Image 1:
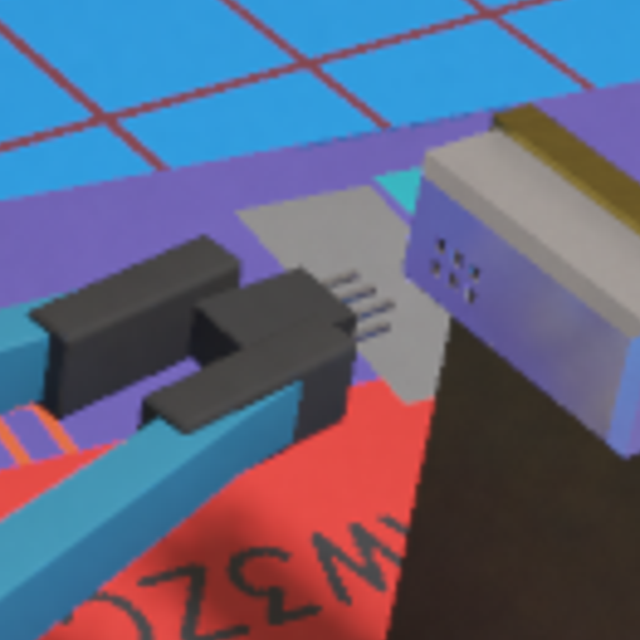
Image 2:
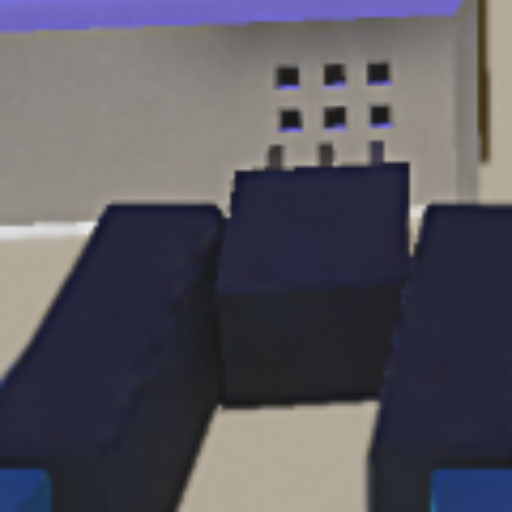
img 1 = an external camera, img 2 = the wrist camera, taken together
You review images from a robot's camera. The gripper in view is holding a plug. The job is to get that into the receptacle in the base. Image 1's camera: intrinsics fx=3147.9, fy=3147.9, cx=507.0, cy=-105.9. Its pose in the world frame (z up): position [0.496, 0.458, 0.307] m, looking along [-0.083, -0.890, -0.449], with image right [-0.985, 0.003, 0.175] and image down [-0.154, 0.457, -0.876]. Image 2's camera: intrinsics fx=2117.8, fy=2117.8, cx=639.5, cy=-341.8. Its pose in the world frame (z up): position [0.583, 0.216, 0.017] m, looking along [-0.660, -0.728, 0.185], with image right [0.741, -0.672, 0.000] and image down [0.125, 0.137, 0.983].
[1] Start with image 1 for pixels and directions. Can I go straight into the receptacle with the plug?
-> Yes. It's lined up and straight, so slide it straight in.
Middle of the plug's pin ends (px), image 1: (372, 299)
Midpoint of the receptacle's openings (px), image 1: (454, 270)
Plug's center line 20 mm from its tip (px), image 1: (246, 343)
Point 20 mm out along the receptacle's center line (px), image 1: (335, 311)
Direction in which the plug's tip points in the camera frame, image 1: [0.74, -0.18, 0.65]
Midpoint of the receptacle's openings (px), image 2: (334, 97)
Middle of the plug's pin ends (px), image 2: (327, 173)
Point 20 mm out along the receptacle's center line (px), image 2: (327, 210)
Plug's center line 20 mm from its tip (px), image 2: (318, 310)
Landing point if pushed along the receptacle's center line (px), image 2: (332, 97)
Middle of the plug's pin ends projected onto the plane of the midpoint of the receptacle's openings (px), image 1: (455, 270)

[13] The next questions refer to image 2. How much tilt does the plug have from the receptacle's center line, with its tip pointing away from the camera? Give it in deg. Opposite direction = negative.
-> 0
